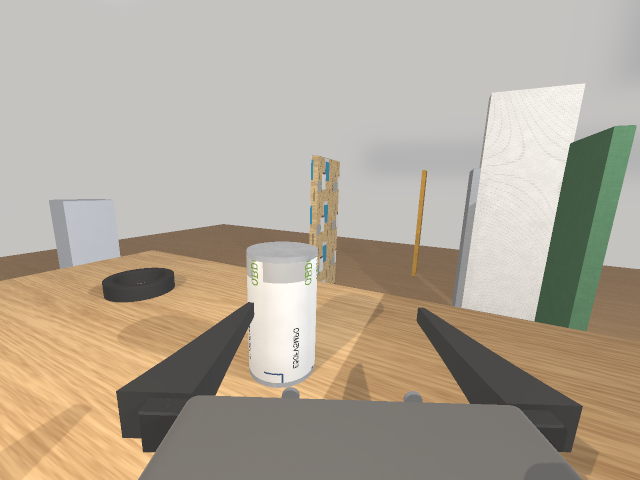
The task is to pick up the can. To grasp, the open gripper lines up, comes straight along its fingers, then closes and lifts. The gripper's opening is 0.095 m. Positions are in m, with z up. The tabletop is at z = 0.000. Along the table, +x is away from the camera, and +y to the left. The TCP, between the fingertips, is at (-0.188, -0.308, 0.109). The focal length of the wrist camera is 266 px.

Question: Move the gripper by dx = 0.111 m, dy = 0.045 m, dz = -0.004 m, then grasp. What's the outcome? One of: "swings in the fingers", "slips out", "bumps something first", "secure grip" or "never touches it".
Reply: secure grip

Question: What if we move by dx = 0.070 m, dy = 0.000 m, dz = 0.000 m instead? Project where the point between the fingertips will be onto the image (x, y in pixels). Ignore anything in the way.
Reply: (330, 273)

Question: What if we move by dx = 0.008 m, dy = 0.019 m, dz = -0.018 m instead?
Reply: (303, 330)

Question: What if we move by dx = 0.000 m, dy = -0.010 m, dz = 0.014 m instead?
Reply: (353, 288)

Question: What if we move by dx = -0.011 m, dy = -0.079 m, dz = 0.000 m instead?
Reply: (481, 325)

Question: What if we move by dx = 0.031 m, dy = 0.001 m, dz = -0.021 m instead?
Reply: (330, 319)

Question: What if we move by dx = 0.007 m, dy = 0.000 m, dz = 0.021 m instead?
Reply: (336, 274)

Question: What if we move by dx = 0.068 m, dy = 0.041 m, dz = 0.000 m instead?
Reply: (282, 272)
